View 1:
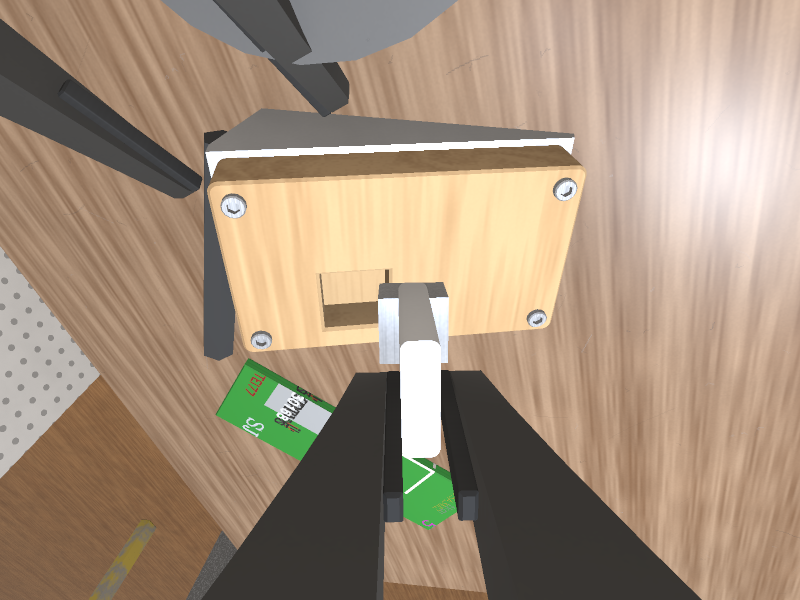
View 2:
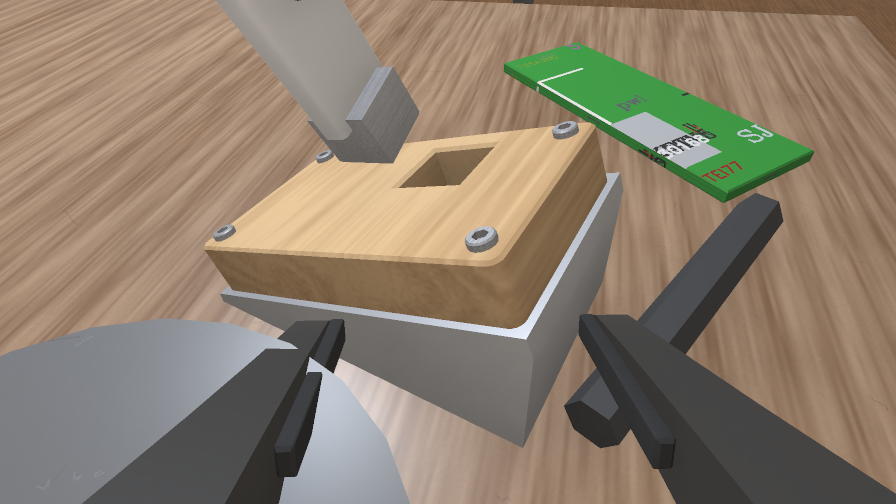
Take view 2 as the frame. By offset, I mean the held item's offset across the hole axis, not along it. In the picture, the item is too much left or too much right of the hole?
Too much left
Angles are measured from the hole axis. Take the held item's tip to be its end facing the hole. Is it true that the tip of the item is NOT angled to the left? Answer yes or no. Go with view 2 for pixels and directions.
yes
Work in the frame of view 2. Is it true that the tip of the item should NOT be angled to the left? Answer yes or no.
no
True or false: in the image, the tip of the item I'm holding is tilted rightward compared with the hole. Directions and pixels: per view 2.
True
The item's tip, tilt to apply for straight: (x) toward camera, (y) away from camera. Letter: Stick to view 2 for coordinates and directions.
x
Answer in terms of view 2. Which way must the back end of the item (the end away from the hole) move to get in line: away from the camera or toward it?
Away from the camera
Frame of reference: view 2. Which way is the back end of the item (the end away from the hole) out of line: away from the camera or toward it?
Toward it
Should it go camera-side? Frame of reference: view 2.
Yes.
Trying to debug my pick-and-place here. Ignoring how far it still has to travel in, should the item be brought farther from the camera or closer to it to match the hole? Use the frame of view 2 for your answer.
Closer
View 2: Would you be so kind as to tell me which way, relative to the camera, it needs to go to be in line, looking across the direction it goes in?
Toward the camera
